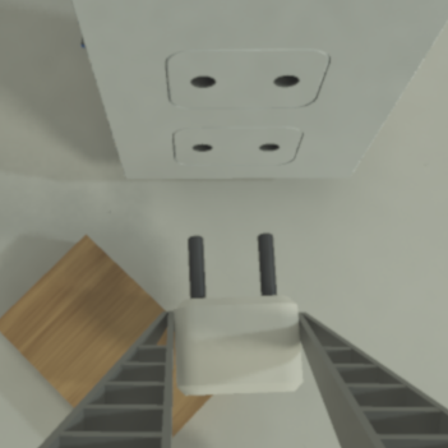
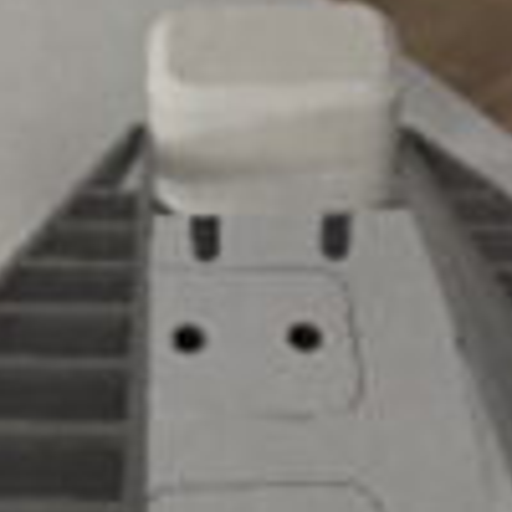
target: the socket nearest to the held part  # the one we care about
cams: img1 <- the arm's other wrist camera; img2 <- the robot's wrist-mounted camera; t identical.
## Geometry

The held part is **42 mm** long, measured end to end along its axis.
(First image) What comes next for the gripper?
Swing the held part's back end 2 deg left, pivoting on its tip. Shift the held part 1.8 mm right and 2.9 mm farther from the camera. Then guide it straight in.

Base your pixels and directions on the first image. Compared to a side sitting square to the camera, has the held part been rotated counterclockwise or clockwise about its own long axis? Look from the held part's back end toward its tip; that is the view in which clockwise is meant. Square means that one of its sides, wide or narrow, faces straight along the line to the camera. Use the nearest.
clockwise
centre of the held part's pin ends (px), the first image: (230, 235)
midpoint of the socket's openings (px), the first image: (235, 147)
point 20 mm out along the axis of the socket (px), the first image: (236, 215)
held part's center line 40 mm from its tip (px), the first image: (238, 384)
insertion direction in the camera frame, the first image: [0.01, -0.97, 0.22]
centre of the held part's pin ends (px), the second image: (270, 252)
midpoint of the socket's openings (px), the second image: (246, 337)
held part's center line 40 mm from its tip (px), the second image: (274, 55)
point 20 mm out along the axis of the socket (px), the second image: (253, 264)
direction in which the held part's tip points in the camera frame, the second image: [0.04, 0.75, 0.66]
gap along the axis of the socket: 26.6 mm
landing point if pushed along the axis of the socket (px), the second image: (260, 352)
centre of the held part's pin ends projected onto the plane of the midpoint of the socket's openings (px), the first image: (229, 144)

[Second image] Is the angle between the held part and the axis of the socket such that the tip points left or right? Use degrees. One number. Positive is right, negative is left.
3

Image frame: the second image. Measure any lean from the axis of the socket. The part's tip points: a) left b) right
b
